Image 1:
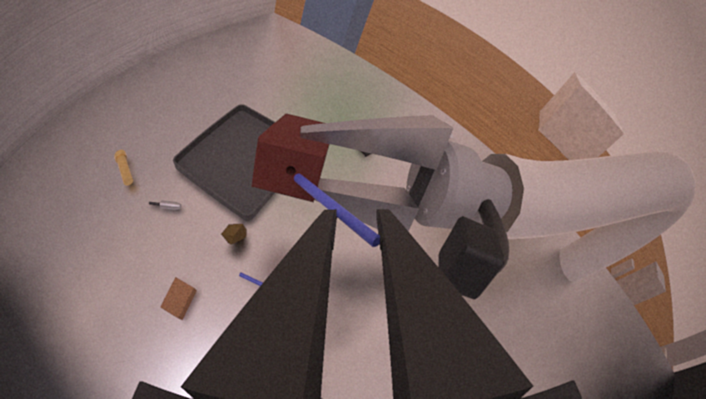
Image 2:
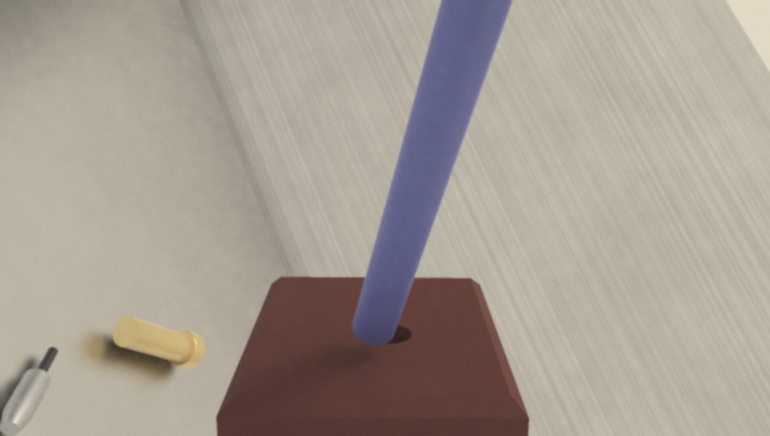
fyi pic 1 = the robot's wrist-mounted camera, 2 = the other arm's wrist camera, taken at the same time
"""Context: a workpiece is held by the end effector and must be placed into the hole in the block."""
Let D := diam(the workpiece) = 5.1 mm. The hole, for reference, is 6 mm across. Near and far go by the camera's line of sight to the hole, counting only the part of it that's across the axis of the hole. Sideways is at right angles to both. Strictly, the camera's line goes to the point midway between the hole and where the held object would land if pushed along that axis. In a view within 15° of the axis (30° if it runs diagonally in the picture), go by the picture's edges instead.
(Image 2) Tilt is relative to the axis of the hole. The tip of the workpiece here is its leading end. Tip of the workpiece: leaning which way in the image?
Left
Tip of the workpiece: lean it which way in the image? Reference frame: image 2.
Right
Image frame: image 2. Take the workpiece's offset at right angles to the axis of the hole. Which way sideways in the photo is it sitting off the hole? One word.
left
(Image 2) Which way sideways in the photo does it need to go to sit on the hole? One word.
right
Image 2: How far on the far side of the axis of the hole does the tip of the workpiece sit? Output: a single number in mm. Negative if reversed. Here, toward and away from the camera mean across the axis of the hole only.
-5
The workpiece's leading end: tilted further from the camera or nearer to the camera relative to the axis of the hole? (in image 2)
Further
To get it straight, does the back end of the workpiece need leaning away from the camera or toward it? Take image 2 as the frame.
Away from the camera
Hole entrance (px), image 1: (290, 170)
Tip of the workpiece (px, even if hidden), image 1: (297, 177)
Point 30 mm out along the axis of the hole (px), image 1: (277, 195)
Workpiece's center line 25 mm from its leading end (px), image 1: (317, 194)
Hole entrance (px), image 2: (388, 333)
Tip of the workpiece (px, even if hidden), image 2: (373, 329)
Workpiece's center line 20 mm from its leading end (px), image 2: (408, 218)
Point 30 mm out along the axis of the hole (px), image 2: (391, 93)
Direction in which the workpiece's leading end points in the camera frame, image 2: [-0.18, 0.66, 0.73]
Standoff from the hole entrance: 3 mm
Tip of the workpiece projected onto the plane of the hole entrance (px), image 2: (373, 351)
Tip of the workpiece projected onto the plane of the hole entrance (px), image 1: (298, 175)
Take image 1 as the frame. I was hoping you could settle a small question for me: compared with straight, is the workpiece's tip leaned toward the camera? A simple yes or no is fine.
No
